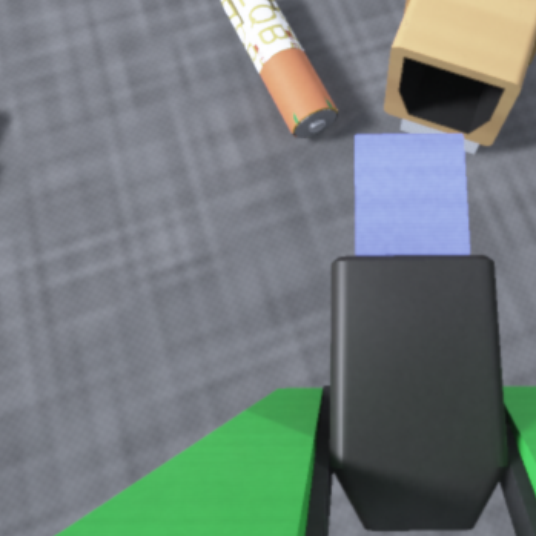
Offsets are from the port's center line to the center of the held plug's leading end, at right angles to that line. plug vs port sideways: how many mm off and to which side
3 mm, left

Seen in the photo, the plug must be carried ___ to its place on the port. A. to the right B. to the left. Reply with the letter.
A

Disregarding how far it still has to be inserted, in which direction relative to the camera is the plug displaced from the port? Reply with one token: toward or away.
toward

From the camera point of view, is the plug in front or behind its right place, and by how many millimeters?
In front, 2 mm

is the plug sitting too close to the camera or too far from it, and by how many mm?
too close to the camera, 2 mm

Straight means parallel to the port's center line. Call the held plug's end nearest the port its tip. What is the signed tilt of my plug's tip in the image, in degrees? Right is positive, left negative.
-20°

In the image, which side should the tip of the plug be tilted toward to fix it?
Right

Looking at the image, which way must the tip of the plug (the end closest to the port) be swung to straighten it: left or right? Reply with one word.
right

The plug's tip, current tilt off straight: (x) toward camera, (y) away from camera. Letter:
x

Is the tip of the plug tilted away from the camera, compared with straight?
No
